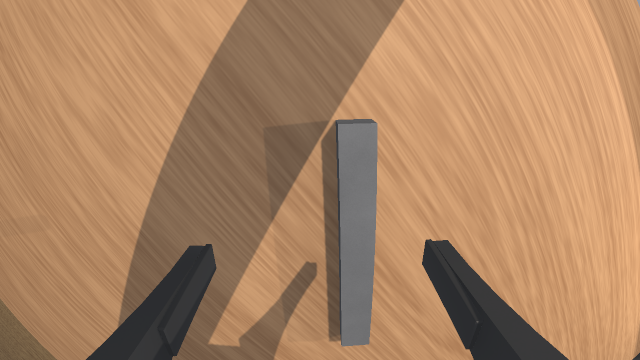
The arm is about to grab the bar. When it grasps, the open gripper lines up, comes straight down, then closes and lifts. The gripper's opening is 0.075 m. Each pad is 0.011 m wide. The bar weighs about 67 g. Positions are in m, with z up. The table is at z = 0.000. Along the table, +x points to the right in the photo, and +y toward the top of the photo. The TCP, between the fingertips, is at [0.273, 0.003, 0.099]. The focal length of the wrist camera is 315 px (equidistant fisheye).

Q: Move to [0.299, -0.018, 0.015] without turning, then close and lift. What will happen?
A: It's held firmly, and lifts cleanly.

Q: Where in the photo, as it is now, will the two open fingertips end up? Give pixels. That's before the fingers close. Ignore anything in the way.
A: [297, 213] and [416, 210]

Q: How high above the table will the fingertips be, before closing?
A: 0.015 m

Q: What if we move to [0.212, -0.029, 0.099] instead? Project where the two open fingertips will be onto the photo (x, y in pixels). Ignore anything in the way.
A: [107, 303] and [260, 319]

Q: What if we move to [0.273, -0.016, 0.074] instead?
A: [235, 263] and [401, 259]
